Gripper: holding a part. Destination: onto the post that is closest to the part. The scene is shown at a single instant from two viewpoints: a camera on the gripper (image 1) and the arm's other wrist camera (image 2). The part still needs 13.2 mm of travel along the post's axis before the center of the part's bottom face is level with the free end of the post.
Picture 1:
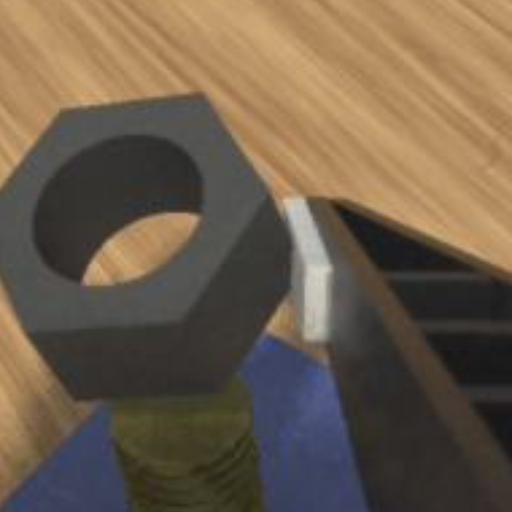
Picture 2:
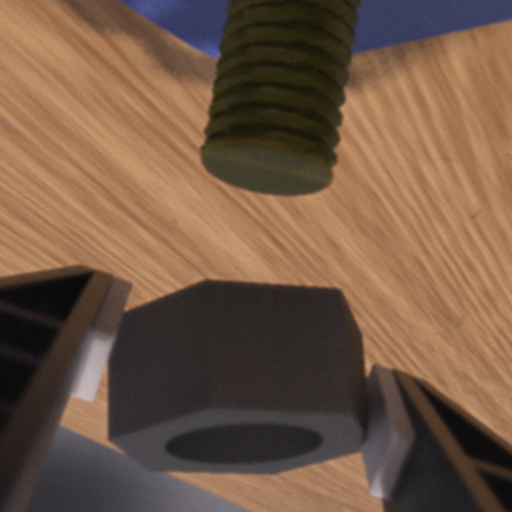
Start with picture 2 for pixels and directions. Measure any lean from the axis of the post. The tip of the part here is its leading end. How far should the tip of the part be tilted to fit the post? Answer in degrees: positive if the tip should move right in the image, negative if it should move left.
+12°

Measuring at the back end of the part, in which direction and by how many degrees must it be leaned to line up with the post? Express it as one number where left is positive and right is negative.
+12°

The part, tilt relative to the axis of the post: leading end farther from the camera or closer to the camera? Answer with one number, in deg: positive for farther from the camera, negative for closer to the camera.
+7

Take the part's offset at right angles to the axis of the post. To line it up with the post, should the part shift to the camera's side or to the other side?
the camera's side

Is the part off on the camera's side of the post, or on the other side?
the other side
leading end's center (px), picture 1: (160, 283)
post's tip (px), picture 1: (178, 403)
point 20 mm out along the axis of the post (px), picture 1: (148, 233)
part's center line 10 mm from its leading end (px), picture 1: (117, 208)
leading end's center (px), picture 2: (238, 324)
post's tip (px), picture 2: (265, 173)
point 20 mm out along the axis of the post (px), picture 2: (227, 402)
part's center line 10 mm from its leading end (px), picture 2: (244, 442)
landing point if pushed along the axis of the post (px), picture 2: (262, 177)
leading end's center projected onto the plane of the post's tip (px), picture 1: (178, 391)
